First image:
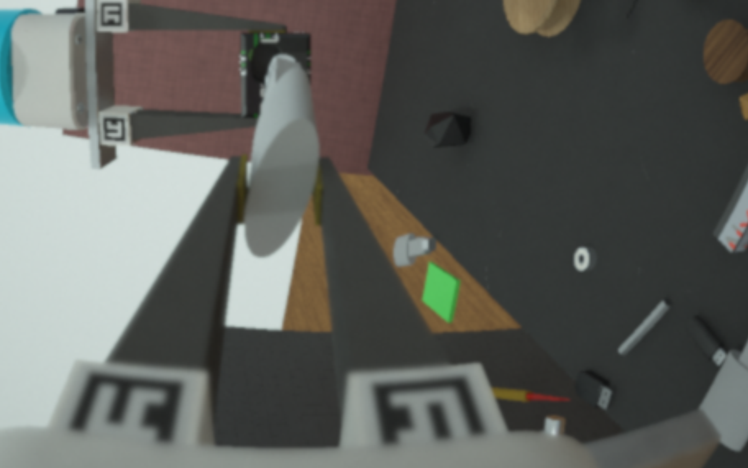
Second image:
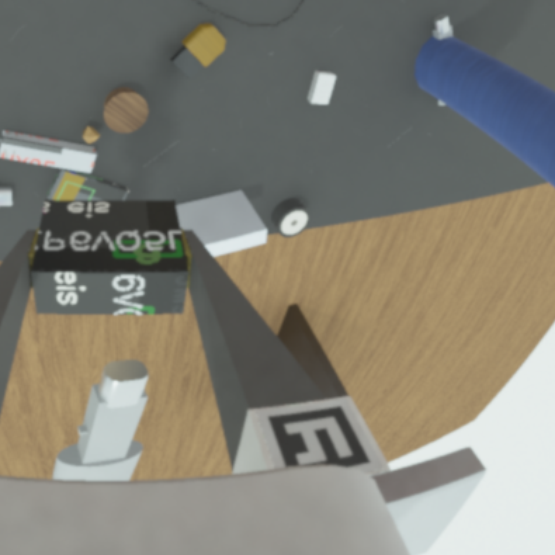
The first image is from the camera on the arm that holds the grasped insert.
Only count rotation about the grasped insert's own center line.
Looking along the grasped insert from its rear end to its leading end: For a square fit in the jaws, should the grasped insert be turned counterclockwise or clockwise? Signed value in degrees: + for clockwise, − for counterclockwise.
-16
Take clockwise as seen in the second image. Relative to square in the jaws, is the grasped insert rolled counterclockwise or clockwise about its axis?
counterclockwise
